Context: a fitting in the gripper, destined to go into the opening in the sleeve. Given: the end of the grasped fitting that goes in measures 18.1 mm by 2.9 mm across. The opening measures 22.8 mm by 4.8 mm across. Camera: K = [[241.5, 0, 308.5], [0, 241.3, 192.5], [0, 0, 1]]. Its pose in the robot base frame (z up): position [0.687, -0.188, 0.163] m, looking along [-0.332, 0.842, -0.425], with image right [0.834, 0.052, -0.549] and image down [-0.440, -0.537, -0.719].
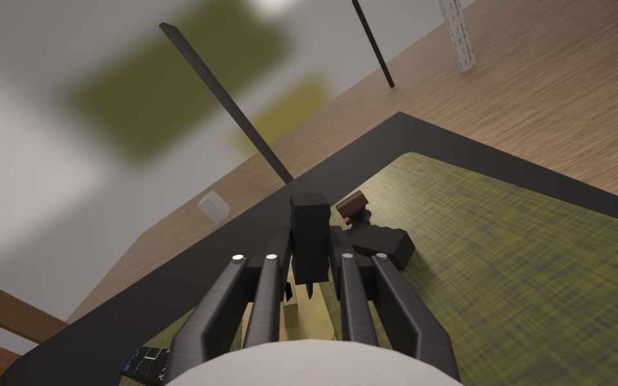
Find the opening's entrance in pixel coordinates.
(288, 289)
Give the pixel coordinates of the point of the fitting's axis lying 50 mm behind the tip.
(309, 230)
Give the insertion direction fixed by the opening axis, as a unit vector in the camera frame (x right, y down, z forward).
[0.01, 0.92, 0.39]
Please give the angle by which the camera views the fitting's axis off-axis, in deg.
50°
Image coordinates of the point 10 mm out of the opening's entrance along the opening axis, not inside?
(287, 279)
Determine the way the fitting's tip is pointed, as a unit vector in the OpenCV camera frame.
[0.00, 0.96, 0.29]
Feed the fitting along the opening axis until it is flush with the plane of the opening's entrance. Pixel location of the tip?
(309, 296)
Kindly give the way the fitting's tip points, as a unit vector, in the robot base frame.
[-0.52, -0.27, -0.81]
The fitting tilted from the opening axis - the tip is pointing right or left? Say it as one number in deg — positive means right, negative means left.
-1
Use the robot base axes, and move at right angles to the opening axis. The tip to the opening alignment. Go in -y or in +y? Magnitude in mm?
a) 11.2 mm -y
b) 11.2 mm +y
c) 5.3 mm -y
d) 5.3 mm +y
d
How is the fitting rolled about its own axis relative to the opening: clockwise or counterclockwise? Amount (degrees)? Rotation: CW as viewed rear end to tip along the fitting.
clockwise, 2°
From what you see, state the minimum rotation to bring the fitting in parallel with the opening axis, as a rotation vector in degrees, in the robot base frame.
[5, 0, -3]
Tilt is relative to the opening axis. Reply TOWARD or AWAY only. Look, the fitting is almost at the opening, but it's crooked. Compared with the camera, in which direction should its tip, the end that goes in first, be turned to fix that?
AWAY
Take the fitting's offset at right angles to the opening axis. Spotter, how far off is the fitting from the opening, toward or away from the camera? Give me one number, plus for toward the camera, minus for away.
+7.2 mm
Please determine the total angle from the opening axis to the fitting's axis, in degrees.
6°
